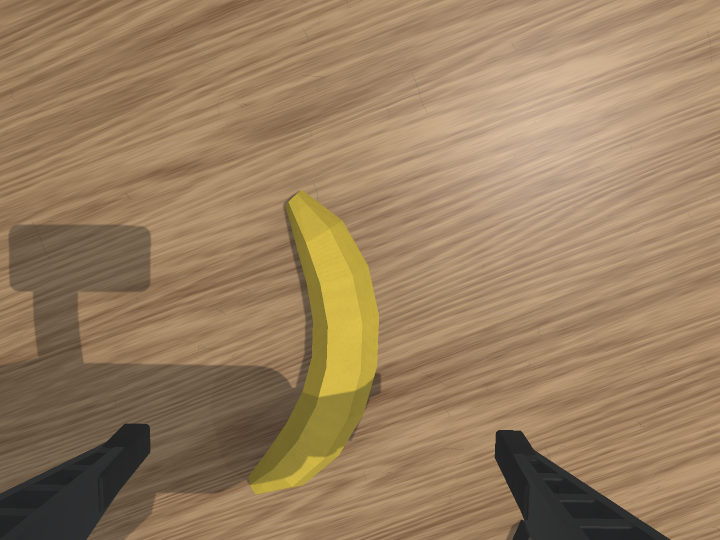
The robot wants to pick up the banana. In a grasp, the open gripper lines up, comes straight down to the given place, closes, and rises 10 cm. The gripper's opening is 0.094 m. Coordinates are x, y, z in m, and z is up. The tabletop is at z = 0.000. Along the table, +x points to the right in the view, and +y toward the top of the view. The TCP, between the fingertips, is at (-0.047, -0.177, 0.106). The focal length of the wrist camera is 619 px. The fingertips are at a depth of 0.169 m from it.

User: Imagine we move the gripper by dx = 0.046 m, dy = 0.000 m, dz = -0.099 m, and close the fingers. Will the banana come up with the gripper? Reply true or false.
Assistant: false

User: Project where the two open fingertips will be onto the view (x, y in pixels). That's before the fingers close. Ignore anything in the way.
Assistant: (335, 345) and (552, 349)

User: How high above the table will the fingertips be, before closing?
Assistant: 0.007 m
